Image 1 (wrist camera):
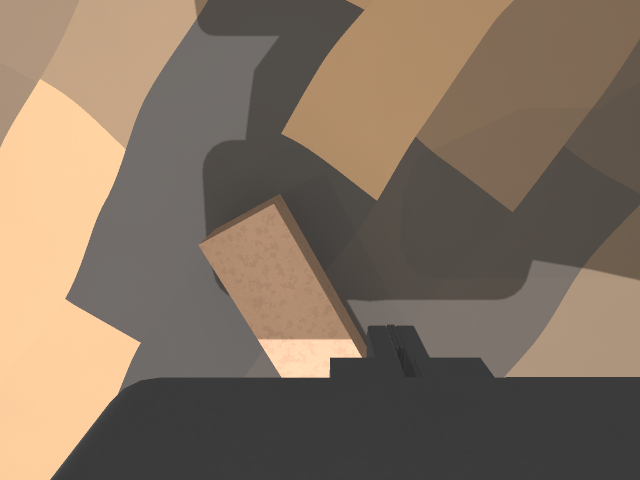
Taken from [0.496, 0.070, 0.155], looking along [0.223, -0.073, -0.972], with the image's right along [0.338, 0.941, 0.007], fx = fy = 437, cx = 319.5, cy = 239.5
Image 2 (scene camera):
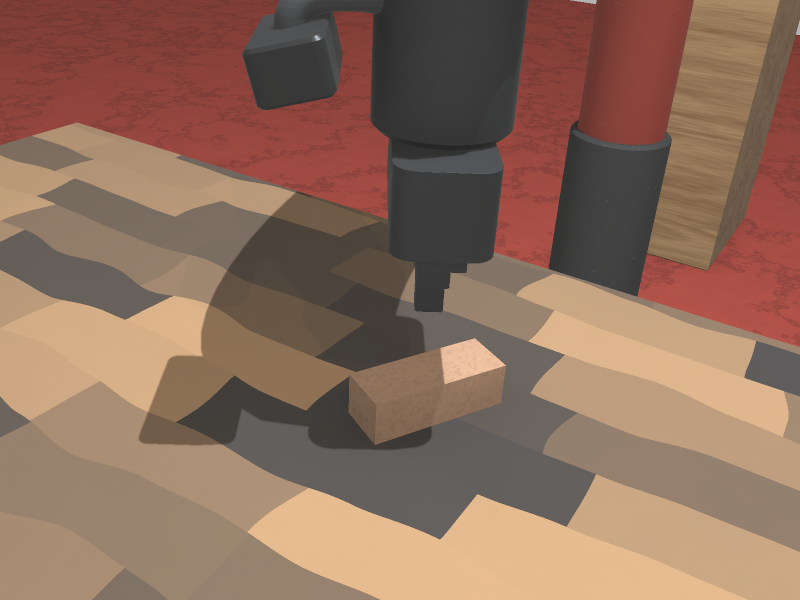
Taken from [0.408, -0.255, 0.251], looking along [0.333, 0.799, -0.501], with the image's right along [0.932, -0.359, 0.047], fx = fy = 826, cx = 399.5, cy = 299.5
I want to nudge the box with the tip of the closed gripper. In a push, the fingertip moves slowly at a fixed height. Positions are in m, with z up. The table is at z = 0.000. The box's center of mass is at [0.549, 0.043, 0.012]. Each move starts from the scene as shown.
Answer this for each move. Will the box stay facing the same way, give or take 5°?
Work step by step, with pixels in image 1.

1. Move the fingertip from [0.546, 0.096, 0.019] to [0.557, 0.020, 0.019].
Center of mass: [294, 306]
Path: [443, 254] to [240, 357]
Looking along the push, its line passes 0.005 m left of the center of mass.
Pushing on the left turns it clockwise.
Answer: No.

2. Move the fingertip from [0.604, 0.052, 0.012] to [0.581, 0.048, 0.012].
Center of mass: [294, 306]
Path: [370, 427] to [340, 379]
The line of the push goes through the center of mass.
That leaves almost no lever to turn it.
Answer: Yes.

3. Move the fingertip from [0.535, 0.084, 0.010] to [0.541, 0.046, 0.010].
Center of mass: [294, 306]
Path: [393, 229] to [294, 281]
Looking along the push, its line passes 0.008 m right of the center of mass.
Pushing on the right turns it counterclockwise.
Answer: No.

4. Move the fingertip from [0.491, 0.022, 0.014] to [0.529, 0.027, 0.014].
Center of mass: [294, 306]
Path: [170, 171] to [230, 273]
Looking along the push, its line passes 0.013 m right of the center of mass.
Pushing on the right turns it counterclockwise.
Answer: No.

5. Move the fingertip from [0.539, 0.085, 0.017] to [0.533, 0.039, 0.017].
Center of mass: [294, 306]
Path: [404, 245] to [265, 274]
Looking along the push, its line passes 0.015 m right of the center of mass.
Pushing on the right turns it counterclockwise.
Answer: No.

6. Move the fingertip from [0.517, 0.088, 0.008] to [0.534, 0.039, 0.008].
Center of mass: [294, 306]
Path: [388, 175] to [269, 269]
Looking along the push, its line passes 0.015 m right of the center of mass.
Pushing on the right turns it counterclockwise.
Answer: No.
